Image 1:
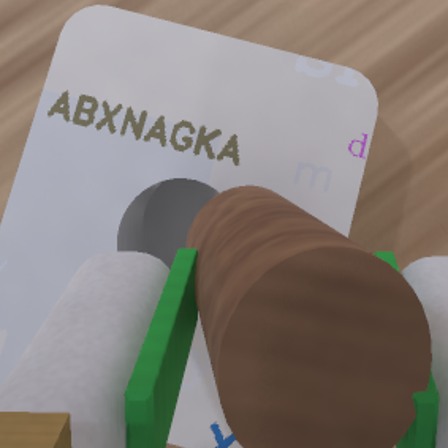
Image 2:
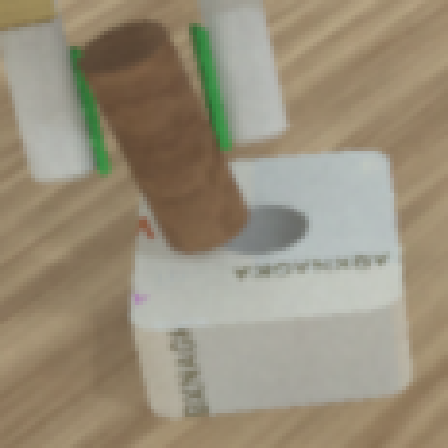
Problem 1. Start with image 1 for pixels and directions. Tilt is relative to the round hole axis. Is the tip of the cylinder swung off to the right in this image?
No.
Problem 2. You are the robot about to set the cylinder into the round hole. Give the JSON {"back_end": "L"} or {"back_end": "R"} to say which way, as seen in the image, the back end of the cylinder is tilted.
{"back_end": "R"}
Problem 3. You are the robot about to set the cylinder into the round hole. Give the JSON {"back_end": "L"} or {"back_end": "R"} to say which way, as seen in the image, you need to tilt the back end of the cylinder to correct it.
{"back_end": "L"}
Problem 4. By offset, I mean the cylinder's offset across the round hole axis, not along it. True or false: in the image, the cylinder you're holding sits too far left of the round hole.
False
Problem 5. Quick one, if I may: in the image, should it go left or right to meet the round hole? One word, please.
left
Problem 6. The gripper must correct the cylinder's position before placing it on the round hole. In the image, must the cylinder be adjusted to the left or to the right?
To the left
